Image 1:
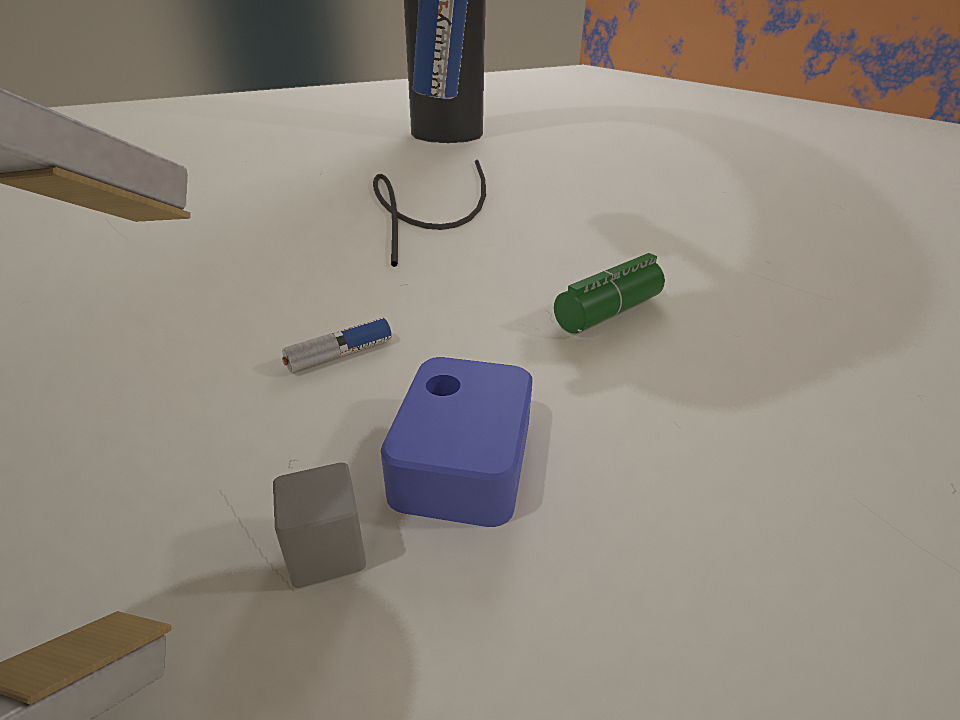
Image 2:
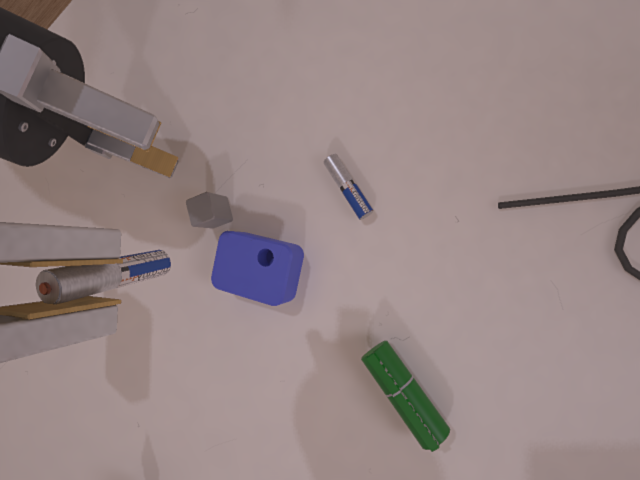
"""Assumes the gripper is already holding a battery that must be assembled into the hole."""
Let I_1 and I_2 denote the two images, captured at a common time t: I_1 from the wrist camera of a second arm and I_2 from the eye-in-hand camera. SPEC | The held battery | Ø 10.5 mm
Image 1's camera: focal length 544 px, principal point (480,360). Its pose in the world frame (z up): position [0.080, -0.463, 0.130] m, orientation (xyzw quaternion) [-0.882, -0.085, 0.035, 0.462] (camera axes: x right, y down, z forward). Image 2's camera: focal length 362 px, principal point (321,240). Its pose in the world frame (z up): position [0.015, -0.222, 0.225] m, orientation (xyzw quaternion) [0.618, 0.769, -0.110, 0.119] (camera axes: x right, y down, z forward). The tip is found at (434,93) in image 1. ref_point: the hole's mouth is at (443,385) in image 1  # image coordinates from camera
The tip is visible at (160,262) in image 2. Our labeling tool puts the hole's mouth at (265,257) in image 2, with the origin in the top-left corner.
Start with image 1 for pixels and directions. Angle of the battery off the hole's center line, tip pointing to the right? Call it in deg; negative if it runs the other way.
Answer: -7
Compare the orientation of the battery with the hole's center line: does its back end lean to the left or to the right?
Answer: right
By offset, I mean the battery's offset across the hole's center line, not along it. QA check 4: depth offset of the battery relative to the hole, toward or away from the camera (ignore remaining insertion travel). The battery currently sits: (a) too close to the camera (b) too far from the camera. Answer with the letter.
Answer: a
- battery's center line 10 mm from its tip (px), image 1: (439,45)
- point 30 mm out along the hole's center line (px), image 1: (440,305)
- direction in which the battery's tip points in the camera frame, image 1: [-0.15, 0.82, 0.56]
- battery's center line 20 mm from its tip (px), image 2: (118,272)
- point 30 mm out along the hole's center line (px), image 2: (240,258)
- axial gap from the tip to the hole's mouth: 87 mm
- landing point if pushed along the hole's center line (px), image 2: (263,257)
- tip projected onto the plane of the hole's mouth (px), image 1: (443,387)
